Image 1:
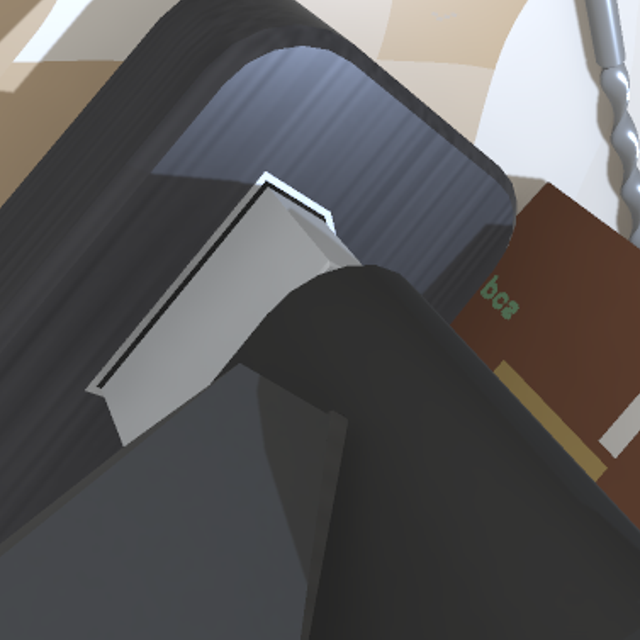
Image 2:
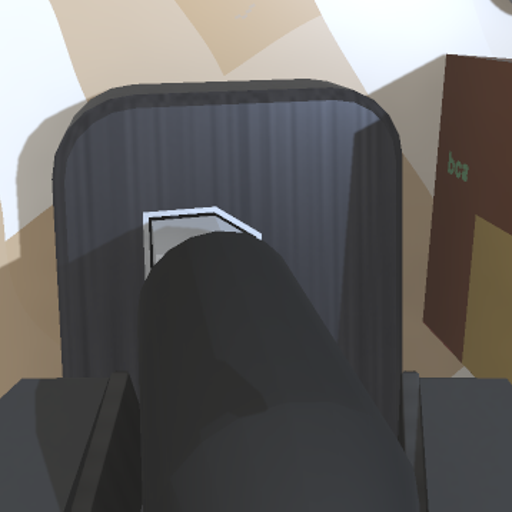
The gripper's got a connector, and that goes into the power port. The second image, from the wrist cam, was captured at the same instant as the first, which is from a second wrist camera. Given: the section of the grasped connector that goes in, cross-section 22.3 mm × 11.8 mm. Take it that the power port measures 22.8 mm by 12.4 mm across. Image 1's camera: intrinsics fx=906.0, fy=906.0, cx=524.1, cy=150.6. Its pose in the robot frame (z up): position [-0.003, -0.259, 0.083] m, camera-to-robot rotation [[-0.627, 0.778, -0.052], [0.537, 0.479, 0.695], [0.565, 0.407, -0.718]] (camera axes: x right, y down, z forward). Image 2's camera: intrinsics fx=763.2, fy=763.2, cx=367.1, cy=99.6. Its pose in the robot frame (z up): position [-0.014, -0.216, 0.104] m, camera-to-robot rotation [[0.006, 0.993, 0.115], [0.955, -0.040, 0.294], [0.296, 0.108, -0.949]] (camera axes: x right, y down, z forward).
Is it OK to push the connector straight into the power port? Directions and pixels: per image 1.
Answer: Yes. It's lined up and straight, so slide it straight in.
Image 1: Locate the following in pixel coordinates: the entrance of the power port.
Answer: [235, 308]
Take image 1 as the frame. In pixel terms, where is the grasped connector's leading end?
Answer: [236, 310]
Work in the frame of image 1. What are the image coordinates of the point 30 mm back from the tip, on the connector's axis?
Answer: [385, 546]
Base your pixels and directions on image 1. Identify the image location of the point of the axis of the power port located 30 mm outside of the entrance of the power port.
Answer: [384, 543]
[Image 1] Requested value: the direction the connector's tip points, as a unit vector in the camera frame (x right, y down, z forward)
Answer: [-0.57, -0.41, 0.72]
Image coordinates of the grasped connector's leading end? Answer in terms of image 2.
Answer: [207, 307]
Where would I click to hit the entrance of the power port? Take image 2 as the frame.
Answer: [206, 306]
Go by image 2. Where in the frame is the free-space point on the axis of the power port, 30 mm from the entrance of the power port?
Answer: [241, 440]
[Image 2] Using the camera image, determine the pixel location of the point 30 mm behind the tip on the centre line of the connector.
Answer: [243, 442]
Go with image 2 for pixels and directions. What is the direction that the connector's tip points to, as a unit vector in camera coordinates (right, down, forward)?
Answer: [-0.30, -0.11, 0.95]
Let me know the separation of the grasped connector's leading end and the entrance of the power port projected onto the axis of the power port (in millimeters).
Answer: 0.2 mm
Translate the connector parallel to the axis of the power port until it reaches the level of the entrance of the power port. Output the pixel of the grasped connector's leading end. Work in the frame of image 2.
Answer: [206, 307]
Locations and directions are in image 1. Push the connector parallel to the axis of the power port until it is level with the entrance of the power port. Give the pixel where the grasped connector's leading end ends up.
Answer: [235, 309]
